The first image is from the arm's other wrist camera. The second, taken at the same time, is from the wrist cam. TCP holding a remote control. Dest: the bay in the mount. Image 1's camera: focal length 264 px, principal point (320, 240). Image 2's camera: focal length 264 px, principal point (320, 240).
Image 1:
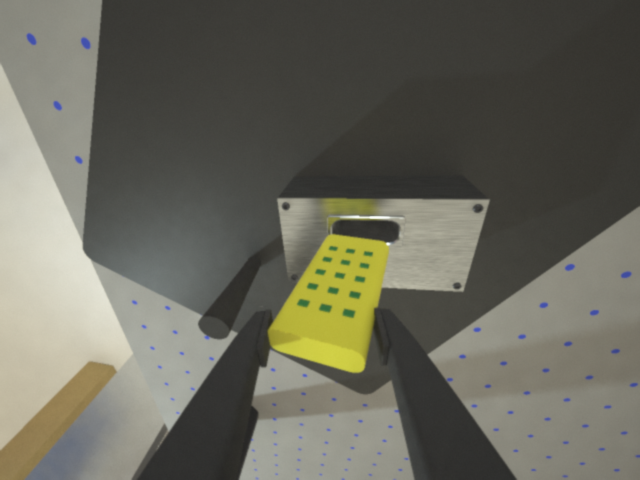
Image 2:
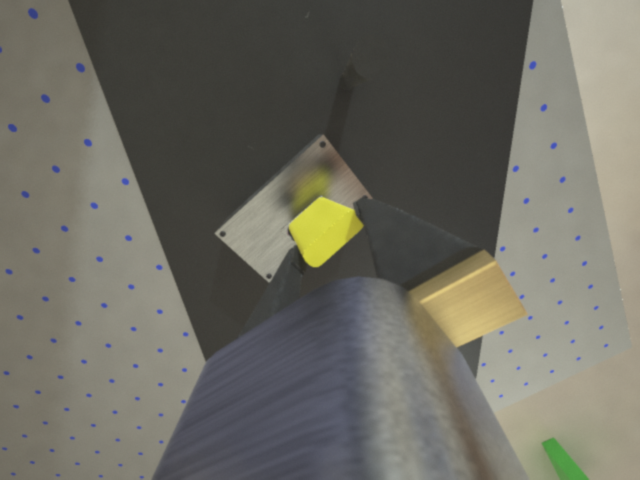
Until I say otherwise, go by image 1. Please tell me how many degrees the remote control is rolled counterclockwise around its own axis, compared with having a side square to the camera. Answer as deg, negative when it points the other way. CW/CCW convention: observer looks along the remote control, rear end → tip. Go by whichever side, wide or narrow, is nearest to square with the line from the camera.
17
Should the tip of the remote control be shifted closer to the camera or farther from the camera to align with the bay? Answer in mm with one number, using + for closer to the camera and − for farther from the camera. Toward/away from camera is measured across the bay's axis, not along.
6
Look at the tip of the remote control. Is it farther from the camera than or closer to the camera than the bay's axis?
Farther
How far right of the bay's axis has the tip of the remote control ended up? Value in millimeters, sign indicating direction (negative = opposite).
-6
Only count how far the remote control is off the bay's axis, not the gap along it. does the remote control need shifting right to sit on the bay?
yes
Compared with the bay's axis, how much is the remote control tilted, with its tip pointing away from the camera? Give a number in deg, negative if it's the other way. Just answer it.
0
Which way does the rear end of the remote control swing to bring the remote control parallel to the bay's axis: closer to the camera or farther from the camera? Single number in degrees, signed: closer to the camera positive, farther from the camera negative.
0
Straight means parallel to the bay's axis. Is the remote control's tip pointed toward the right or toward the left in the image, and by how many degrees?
Toward the right, 11°
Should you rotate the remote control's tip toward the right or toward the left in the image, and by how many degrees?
Toward the left, 11°
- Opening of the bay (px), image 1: (365, 232)
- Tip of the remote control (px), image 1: (356, 246)
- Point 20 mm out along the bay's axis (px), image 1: (365, 247)
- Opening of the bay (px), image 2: (308, 222)
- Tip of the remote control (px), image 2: (309, 216)
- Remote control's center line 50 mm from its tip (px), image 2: (321, 227)
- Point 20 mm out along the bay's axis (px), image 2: (309, 229)
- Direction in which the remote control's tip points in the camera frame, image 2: [-0.22, -0.24, 0.95]
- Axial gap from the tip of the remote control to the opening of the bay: 9 mm
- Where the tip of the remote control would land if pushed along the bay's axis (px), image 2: (308, 213)
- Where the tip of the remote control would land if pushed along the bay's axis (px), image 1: (356, 240)
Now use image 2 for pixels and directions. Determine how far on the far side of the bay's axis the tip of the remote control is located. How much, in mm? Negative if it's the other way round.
-8
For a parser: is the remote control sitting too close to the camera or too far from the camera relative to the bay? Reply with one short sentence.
It is too close to the camera.
